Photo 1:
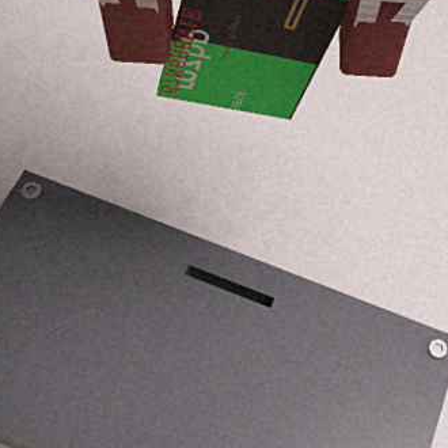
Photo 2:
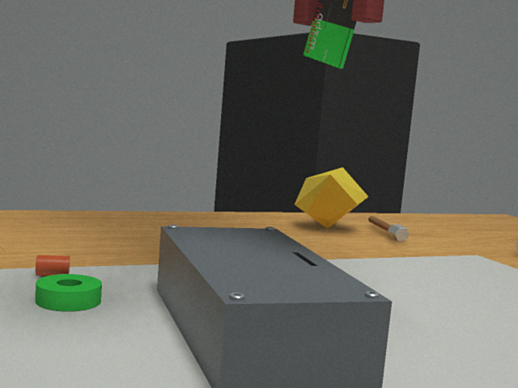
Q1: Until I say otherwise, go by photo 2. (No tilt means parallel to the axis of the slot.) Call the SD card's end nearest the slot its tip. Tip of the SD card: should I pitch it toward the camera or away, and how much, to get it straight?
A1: Toward, 7°

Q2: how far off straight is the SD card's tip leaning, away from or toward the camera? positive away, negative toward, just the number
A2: +7°

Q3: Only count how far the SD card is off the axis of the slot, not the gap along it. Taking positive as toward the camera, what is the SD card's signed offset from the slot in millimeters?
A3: -1.1 mm

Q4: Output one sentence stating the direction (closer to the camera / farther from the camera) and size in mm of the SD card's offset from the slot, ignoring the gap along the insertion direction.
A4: The SD card is 1.1 mm farther from the camera.

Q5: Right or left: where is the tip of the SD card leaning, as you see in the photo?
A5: left

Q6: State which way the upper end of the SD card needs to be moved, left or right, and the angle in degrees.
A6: Left, 11 degrees
